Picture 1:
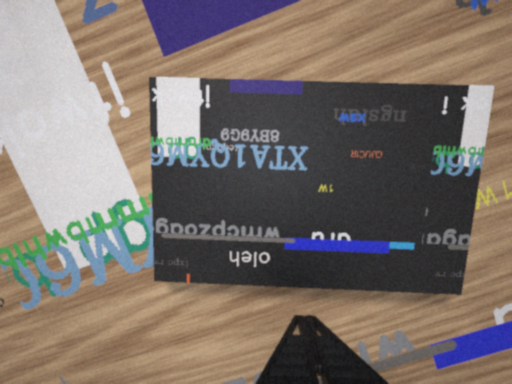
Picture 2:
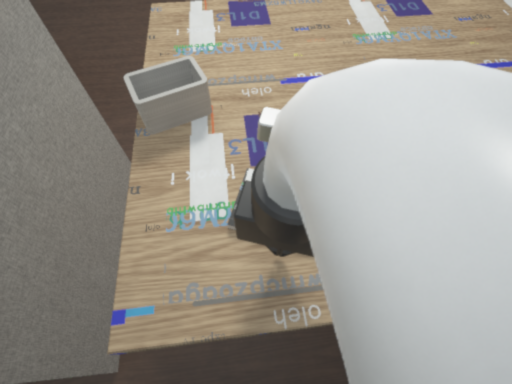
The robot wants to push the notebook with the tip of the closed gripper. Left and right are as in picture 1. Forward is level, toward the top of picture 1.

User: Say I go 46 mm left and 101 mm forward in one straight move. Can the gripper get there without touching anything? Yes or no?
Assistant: No
